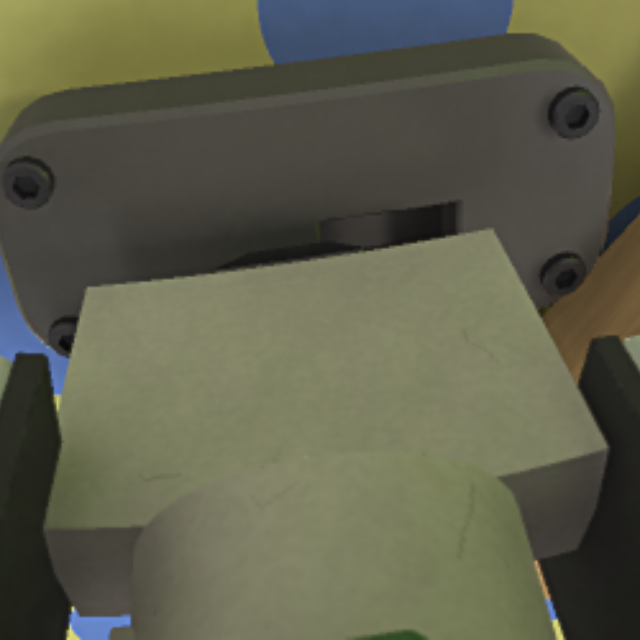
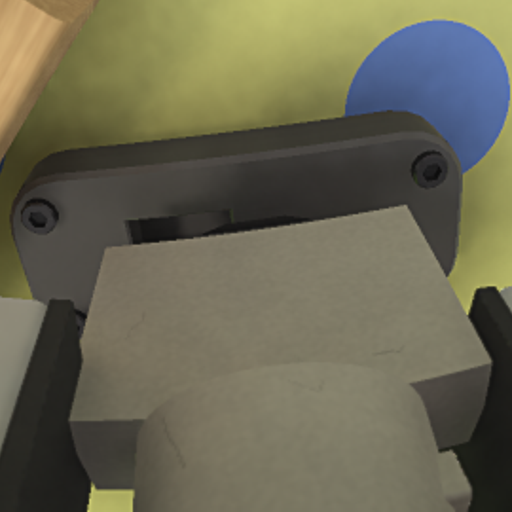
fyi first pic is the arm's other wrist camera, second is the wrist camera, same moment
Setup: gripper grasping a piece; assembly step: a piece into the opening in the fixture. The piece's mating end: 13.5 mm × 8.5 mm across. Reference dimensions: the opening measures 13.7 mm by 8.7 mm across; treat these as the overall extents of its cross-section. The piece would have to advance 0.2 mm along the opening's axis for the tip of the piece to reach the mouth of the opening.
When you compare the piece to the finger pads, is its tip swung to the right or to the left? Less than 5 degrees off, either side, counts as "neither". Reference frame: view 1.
neither
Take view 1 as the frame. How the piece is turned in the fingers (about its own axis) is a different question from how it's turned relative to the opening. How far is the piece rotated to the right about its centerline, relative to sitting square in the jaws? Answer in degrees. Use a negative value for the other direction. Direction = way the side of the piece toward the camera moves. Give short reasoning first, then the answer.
Across its tip, its midline runs from [252, 272] to [330, 261]
Square in the fingers, that would run from [251, 267] to [330, 266]
So it's rolled about 9° to the left
So: -9
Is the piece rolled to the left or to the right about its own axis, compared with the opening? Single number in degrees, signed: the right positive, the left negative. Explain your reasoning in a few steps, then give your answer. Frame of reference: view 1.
Across its tip, its midline runs from [252, 272] to [330, 261]
Matched to the opening, that would run from [251, 272] to [330, 262]
So it's rolled about 1° to the left
So: -1
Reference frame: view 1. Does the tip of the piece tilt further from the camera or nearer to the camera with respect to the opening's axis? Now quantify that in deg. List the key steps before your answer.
Tip at [291, 267]
30 mm back along its center line: [322, 504]
If it were straight, that would be at [320, 506]
The difference has a component of 1.4 px nearer to the camera
At about 8.34 px/mm, that's 1.4 / 8.34 = 0.2 mm
Its tail end leans asin(0.2 / 30) = 0° that way
So: 0 degrees
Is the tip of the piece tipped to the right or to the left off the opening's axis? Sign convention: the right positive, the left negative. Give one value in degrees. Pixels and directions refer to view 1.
0
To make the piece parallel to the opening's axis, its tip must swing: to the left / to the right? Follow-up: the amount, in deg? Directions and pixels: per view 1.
0 degrees
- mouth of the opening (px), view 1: [391, 250]
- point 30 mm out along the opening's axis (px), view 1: [462, 480]
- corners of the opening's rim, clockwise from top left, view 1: [320, 223], [458, 203], [457, 274], [326, 294]
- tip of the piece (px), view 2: [257, 235]
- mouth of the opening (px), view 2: [182, 244]
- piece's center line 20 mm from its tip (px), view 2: [270, 336]
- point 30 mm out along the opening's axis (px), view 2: [171, 415]
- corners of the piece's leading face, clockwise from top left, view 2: [225, 223], [284, 215], [288, 245], [230, 253]
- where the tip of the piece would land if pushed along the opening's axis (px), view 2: [257, 234]
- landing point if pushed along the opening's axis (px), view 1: [291, 266]
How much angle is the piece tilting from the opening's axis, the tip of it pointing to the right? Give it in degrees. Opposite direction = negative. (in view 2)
0
